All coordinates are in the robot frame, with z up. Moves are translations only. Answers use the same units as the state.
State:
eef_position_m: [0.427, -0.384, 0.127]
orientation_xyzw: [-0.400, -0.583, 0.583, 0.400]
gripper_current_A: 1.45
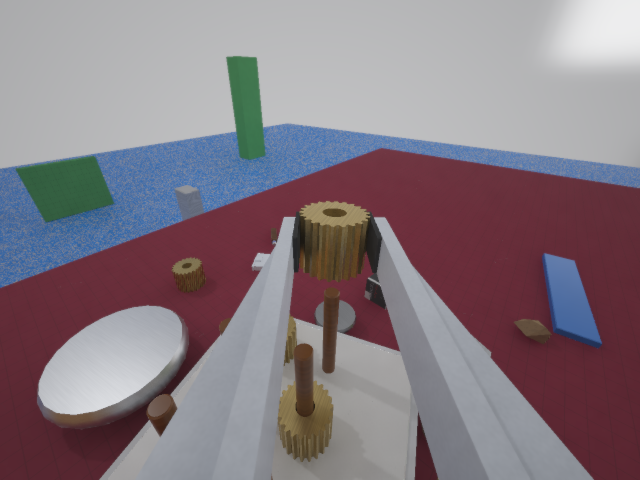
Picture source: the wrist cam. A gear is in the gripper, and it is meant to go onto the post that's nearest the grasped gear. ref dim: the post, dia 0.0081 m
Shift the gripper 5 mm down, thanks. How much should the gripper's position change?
[0.000, 0.000, -0.005]
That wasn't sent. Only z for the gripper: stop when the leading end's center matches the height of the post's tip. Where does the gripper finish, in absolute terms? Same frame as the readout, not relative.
[0.427, -0.384, 0.100]
